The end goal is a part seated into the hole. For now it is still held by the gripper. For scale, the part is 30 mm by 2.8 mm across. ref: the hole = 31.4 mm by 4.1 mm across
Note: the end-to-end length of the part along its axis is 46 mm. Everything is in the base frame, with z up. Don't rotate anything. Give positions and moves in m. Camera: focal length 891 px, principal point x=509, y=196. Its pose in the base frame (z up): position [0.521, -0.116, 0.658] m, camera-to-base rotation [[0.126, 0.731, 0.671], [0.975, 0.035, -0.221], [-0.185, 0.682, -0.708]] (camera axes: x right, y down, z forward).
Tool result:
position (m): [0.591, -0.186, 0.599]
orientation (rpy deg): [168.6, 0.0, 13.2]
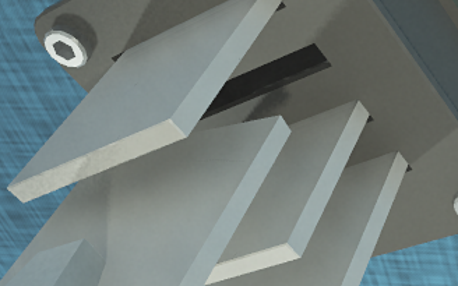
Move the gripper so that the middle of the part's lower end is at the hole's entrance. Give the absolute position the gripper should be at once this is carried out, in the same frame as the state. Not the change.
[0.592, -0.185, 0.585]

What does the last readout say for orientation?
[168.6, 0.0, 13.2]

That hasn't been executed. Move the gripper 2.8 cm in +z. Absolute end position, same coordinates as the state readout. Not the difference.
[0.591, -0.186, 0.627]
